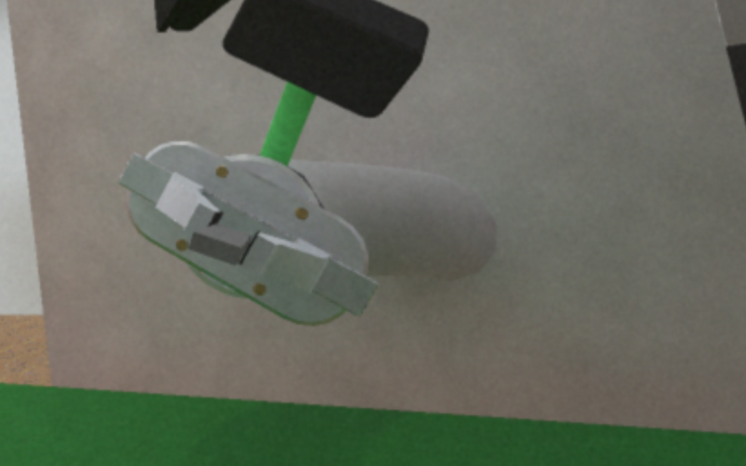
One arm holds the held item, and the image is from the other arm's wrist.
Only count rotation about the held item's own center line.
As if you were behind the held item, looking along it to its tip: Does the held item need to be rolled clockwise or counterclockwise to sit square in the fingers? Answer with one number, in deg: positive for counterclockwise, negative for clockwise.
+11
